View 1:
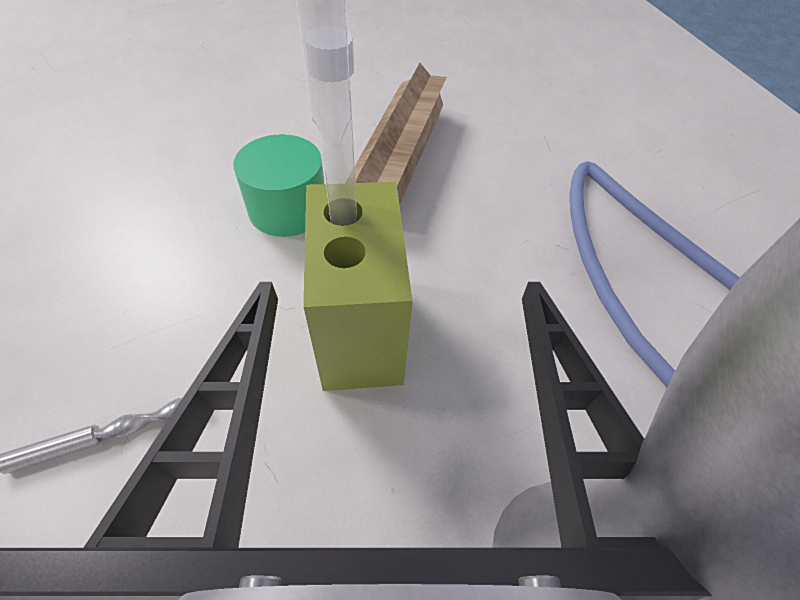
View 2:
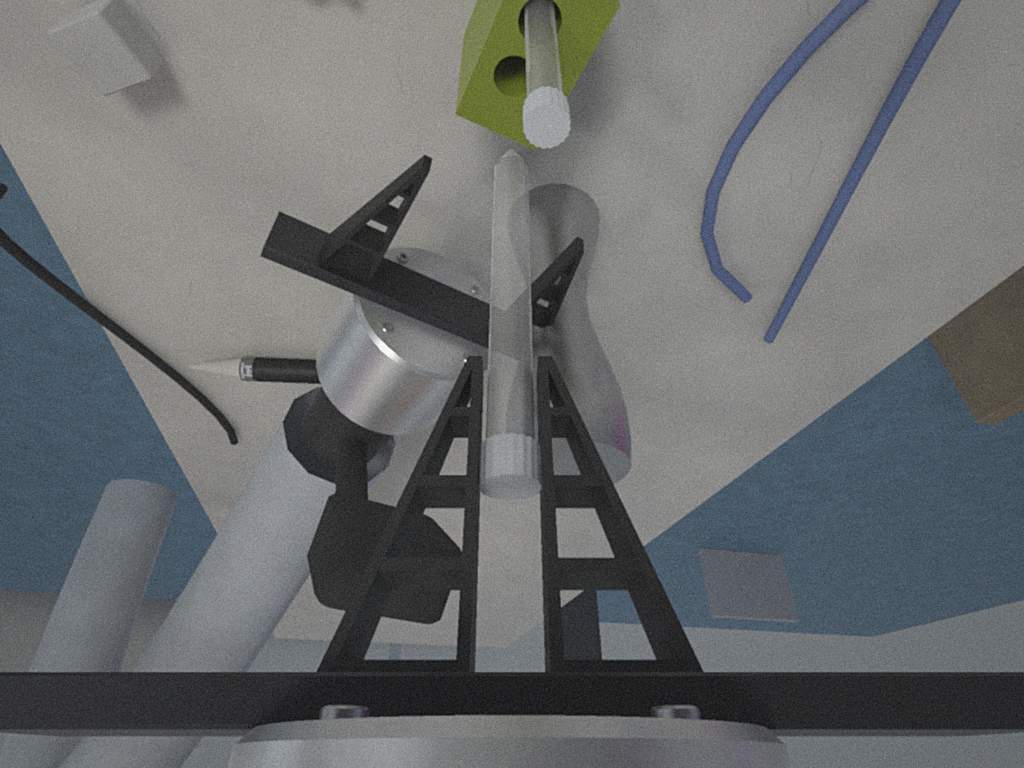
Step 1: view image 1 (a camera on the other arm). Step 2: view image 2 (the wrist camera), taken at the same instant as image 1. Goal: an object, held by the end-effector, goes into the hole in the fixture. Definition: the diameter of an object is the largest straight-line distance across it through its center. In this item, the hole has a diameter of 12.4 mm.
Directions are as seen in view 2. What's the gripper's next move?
It's lined up and straight, so push it straight in.
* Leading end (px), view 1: [334, 145]
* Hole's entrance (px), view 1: [344, 252]
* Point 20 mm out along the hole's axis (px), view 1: [340, 201]
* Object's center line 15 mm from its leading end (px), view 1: [328, 83]
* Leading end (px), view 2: [511, 152]
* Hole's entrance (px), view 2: [513, 76]
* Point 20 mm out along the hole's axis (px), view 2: [513, 112]
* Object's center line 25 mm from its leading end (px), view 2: [511, 213]
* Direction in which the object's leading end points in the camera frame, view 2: [0.00, -0.82, 0.57]
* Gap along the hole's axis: 38.1 mm
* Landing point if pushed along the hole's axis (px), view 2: [511, 79]
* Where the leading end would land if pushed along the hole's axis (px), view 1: [344, 255]
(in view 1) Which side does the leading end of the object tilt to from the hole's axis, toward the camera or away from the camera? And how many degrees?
0 degrees
